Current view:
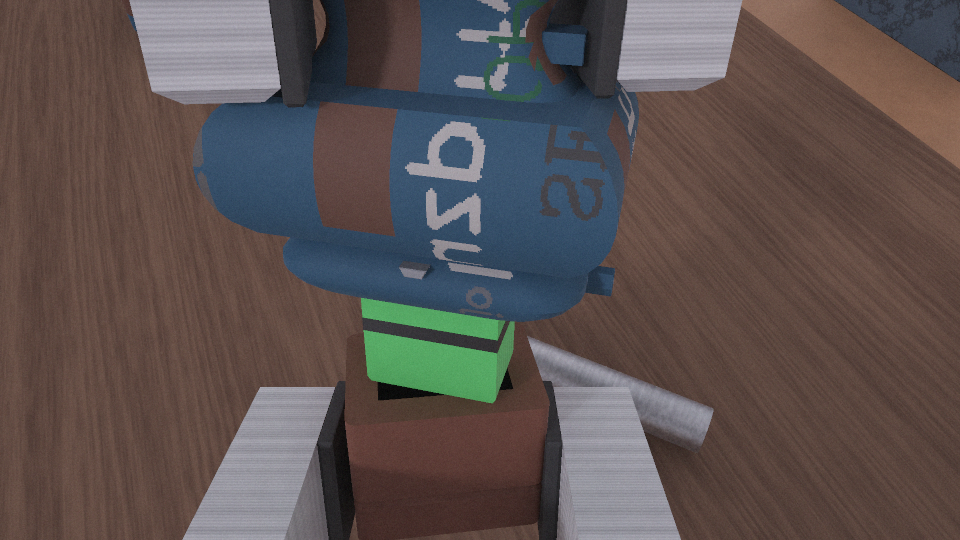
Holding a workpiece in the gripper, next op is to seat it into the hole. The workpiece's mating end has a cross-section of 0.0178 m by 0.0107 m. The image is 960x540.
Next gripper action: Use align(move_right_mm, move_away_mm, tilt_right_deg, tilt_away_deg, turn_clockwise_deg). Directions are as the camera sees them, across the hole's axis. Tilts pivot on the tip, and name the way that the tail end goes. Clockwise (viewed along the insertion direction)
align(0.0, 0.1, 0, 0, -23)
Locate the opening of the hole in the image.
[442, 368]
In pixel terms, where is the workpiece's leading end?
[442, 368]
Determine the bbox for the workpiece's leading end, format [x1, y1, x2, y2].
[371, 337, 509, 403]
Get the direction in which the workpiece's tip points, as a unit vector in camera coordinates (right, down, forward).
[-0.02, 0.86, 0.51]
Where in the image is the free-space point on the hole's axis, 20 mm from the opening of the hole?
[440, 242]
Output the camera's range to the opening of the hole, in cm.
9.7 cm
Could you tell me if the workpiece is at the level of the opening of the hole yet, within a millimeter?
yes
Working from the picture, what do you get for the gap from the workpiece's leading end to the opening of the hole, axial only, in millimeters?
0.1 mm
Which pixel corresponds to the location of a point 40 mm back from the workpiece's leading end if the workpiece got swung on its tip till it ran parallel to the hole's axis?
[438, 81]
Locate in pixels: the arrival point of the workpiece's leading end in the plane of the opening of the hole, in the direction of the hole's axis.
[442, 369]
